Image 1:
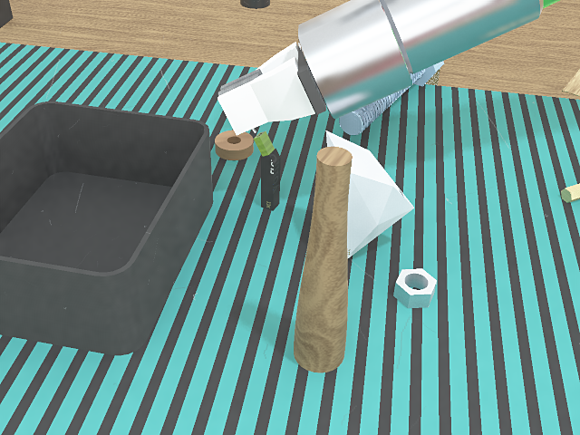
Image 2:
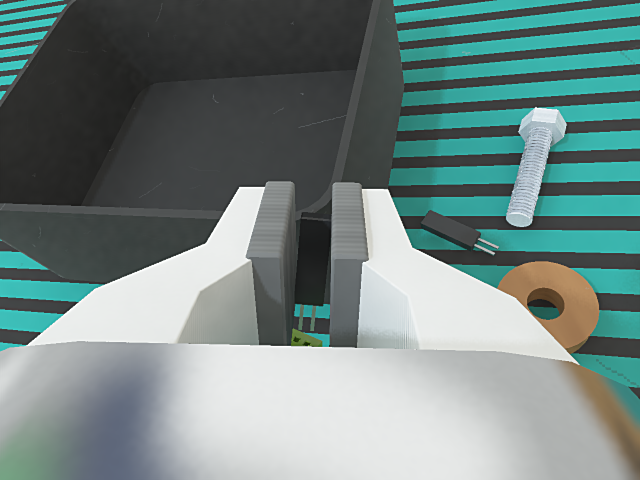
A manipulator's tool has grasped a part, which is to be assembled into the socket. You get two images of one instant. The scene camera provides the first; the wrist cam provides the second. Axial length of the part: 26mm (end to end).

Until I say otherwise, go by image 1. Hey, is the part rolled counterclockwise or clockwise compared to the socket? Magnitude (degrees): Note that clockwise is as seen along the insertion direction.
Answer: Counterclockwise, 29°
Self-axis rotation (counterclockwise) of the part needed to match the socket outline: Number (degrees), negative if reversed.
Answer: -29
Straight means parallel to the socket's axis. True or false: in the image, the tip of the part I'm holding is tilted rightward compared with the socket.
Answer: True
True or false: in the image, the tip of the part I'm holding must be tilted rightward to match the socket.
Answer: False
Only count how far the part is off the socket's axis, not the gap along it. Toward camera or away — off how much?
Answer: 1.2 mm away from the camera.
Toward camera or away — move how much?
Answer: 1.2 mm toward the camera.
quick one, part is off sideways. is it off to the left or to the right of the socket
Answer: to the left
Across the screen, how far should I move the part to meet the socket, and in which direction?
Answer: 1.4 mm to the right
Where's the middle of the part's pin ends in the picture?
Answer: (255, 132)
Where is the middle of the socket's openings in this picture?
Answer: (259, 134)
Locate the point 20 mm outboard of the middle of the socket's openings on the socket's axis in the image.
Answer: (244, 104)
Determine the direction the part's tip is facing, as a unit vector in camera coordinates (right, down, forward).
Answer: [0.58, 0.78, 0.25]
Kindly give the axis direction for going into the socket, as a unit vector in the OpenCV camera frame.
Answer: [0.42, 0.83, 0.36]
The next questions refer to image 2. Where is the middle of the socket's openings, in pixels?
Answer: (301, 341)
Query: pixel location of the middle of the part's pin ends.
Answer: (306, 329)
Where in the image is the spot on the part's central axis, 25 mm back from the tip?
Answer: (316, 219)
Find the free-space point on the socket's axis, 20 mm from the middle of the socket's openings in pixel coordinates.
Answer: (299, 265)
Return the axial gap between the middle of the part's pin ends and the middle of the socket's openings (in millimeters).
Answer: 2.0 mm
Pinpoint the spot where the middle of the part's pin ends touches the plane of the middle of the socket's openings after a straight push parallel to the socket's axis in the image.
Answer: (306, 336)
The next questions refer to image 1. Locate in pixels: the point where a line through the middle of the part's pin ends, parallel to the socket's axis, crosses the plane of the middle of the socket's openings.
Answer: (257, 135)
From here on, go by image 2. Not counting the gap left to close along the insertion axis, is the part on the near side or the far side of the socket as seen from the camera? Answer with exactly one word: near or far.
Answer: far
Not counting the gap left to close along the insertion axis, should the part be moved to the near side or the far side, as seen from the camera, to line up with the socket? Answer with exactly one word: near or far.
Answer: near
